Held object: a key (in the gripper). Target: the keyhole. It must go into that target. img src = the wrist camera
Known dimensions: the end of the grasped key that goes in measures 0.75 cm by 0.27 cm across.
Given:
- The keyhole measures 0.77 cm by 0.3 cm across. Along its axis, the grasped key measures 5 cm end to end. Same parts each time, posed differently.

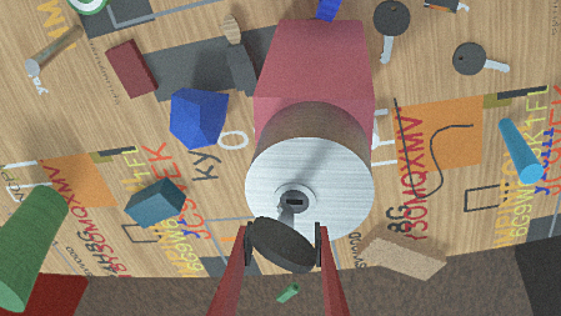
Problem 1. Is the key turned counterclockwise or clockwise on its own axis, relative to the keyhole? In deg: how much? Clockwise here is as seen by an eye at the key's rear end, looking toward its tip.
clockwise, 31°
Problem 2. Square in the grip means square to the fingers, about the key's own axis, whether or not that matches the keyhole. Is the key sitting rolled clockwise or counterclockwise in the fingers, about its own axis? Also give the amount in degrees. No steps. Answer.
clockwise, 31°
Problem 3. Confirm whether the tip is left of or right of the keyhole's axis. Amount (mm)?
left, 3.6 mm
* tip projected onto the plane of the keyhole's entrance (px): [286, 201]

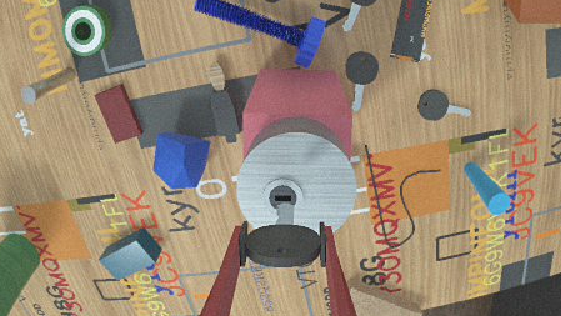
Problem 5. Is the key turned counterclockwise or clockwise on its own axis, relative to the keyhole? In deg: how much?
counterclockwise, 1°
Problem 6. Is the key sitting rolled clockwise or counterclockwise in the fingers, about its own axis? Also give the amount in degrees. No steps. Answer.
0°
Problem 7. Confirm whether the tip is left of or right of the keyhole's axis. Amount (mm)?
right, 1.5 mm
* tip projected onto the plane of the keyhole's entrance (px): [286, 193]
